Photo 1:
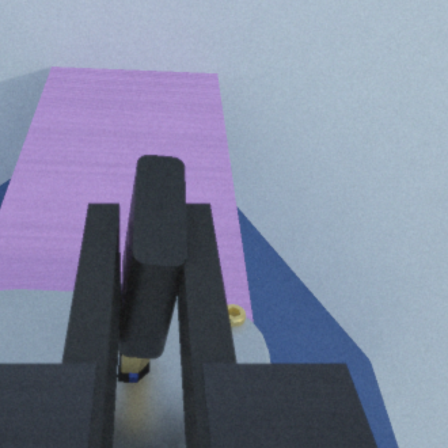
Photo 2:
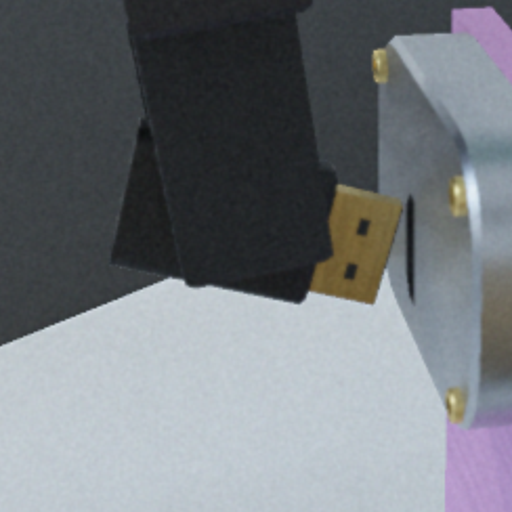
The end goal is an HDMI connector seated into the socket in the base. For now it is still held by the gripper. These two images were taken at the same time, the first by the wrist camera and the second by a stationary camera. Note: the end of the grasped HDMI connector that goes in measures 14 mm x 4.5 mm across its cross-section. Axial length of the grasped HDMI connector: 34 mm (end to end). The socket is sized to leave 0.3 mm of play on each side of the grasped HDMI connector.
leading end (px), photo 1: (136, 332)
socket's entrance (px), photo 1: (135, 346)
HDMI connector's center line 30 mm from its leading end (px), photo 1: (157, 223)
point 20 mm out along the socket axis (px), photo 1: (138, 251)
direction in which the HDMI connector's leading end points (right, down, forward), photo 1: [-0.11, 0.75, 0.66]
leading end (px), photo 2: (387, 250)
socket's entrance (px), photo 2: (410, 247)
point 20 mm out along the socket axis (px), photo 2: (255, 259)
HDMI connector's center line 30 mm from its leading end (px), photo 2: (154, 198)
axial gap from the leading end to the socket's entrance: 3.0 mm
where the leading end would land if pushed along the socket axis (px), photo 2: (410, 248)
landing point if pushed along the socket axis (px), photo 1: (136, 345)

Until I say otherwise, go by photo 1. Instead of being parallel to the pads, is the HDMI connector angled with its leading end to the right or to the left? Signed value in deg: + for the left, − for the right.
6

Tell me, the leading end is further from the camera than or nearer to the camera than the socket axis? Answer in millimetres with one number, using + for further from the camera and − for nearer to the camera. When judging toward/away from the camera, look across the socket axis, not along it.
0.2

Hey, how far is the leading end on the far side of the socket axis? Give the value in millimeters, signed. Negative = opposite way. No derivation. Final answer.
0.2

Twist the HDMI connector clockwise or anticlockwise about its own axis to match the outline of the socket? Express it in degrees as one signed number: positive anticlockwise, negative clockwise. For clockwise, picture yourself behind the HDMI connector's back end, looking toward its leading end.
-1

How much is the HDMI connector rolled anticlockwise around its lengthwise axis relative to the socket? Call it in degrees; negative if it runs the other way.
1

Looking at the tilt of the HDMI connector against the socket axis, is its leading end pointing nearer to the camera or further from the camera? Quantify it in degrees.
further, 16°

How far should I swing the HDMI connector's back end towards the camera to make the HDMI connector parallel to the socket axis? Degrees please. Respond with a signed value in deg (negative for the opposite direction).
-16

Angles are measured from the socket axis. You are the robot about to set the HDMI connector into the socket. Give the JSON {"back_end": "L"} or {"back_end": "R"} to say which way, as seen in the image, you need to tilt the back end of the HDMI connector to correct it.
{"back_end": "L"}

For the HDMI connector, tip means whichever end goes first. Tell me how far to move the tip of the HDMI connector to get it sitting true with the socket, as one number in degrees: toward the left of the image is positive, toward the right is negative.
-4°
